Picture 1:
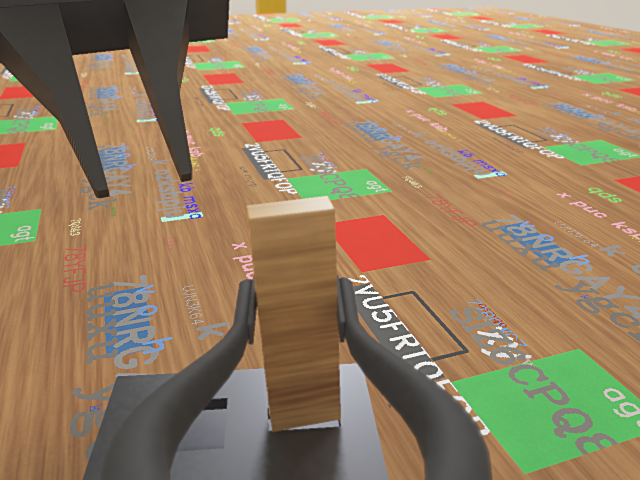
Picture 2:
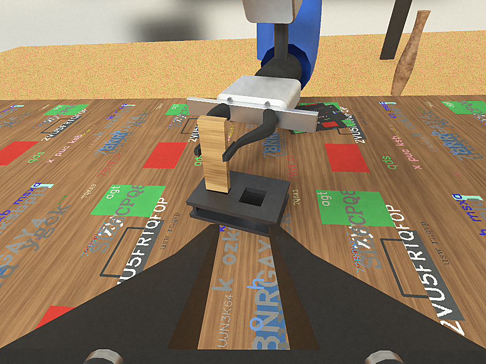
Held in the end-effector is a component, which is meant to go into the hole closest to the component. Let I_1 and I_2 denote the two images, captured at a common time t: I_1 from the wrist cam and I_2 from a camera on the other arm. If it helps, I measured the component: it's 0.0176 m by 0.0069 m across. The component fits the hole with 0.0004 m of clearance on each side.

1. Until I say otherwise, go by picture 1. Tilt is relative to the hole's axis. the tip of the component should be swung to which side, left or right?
left

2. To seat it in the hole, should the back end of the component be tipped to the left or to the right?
right

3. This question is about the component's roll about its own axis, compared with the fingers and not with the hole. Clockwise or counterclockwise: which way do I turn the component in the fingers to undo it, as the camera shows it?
clockwise

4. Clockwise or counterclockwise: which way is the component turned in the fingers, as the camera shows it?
counterclockwise

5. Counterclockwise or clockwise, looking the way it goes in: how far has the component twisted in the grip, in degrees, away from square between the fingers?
counterclockwise, 9 degrees

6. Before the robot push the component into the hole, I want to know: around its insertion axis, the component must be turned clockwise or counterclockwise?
Clockwise
